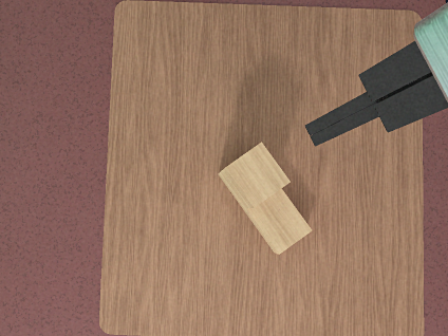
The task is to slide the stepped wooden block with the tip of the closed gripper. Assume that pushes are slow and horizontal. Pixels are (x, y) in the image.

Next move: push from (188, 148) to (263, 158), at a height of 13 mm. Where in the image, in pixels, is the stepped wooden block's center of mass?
(259, 190)

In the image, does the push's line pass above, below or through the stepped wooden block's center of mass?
Above it

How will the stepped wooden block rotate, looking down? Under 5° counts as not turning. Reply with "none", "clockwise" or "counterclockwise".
clockwise
